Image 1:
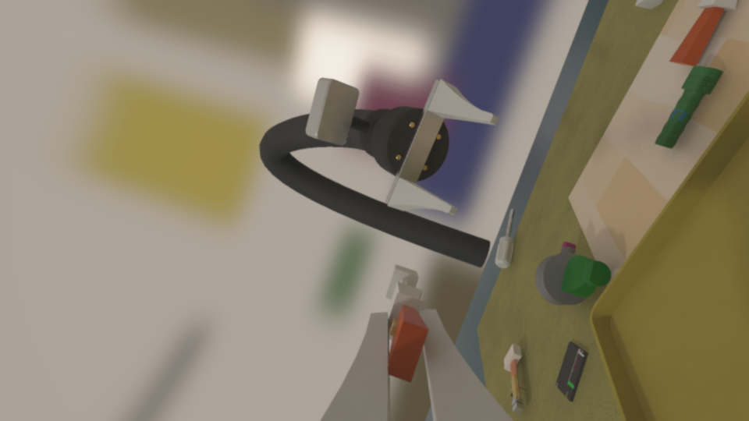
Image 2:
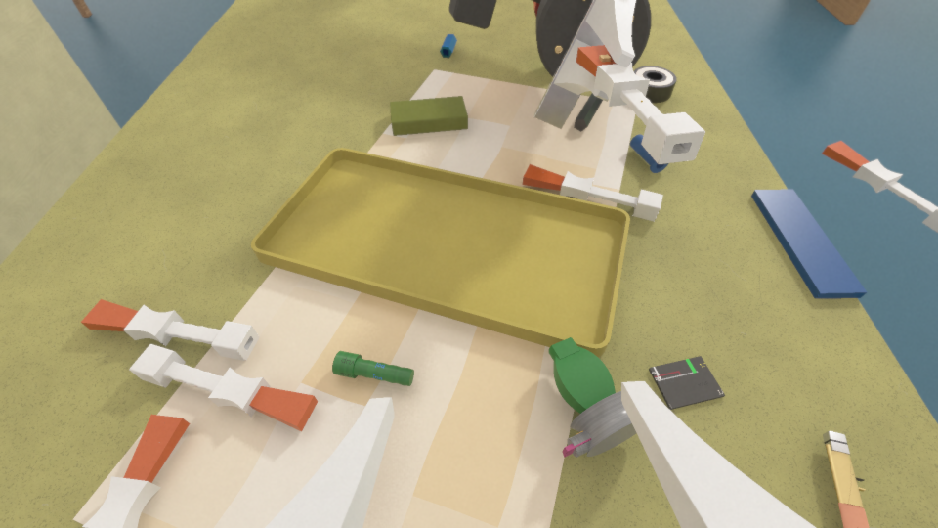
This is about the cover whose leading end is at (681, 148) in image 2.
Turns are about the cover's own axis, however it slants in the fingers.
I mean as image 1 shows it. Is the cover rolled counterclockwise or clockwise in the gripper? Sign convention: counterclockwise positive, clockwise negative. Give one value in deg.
-23
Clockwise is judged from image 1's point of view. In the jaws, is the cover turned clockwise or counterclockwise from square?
clockwise
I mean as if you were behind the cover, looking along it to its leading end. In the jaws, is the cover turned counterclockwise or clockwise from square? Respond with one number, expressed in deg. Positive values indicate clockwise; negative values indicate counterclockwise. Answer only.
+23
